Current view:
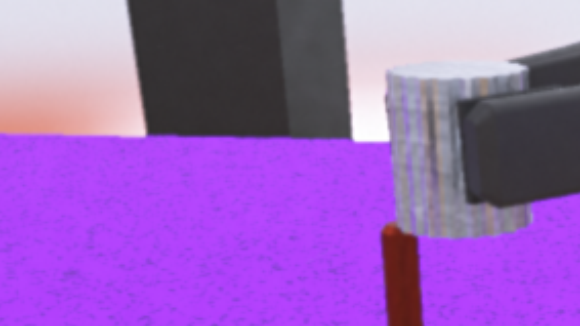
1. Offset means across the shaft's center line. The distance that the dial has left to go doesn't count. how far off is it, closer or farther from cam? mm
closer, 1.8 mm
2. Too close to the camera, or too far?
Too close.
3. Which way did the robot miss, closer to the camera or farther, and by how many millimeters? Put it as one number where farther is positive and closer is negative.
-1.8 mm
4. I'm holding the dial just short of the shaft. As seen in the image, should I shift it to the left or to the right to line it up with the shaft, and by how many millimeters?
To the left, 8.7 mm
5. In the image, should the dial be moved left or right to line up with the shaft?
Left
